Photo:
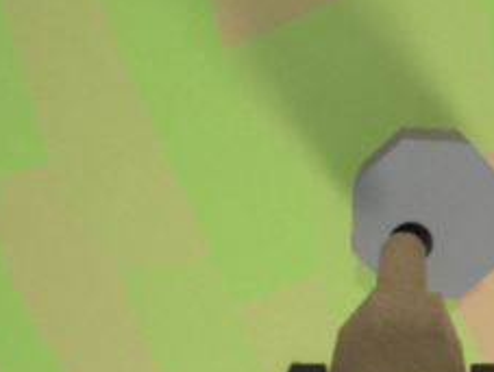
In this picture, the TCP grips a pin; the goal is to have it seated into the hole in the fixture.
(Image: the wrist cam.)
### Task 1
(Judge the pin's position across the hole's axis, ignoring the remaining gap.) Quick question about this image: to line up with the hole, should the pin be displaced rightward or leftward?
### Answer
It should be displaced rightward.

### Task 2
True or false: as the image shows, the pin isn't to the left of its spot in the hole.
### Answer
False

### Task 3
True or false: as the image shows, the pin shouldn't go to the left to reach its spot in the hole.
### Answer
True

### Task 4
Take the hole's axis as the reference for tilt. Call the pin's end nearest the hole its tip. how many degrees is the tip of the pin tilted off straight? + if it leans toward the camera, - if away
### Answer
+4°

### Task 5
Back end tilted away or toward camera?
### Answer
away

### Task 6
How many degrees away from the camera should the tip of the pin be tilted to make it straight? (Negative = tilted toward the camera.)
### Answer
4°
